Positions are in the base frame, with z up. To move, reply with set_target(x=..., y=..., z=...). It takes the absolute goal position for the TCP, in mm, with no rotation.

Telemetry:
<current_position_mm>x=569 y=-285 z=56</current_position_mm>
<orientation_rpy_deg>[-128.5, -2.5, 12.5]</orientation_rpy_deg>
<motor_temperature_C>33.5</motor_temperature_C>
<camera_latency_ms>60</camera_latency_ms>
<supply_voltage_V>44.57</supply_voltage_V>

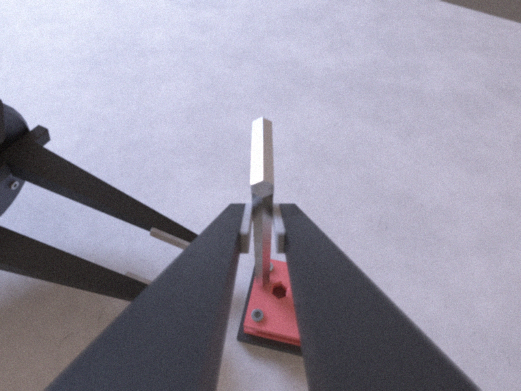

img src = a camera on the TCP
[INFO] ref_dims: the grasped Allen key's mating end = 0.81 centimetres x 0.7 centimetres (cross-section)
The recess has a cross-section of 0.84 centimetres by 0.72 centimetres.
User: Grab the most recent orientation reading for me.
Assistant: [-128.5, -2.5, 12.5]
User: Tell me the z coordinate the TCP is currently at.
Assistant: 56
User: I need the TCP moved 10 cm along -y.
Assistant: set_target(x=569, y=-385, z=56)
